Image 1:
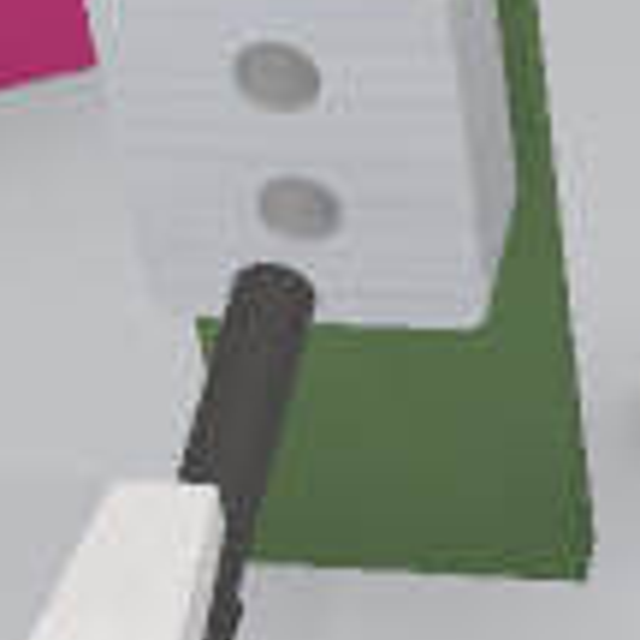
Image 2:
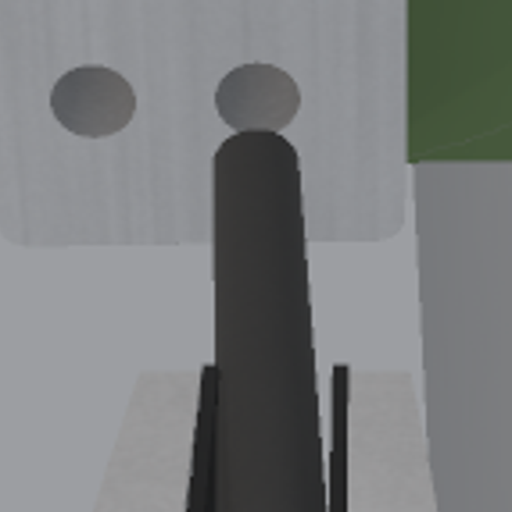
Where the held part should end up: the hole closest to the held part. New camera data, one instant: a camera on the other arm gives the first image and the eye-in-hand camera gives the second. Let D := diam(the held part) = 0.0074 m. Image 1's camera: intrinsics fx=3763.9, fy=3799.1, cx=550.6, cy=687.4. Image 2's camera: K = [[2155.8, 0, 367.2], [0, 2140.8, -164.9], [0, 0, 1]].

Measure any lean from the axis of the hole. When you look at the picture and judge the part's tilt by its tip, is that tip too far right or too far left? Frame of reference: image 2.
The tip is too far left.
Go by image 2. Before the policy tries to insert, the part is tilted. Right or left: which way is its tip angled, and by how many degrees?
Left, 3 degrees
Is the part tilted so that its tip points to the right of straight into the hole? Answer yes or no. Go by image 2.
no
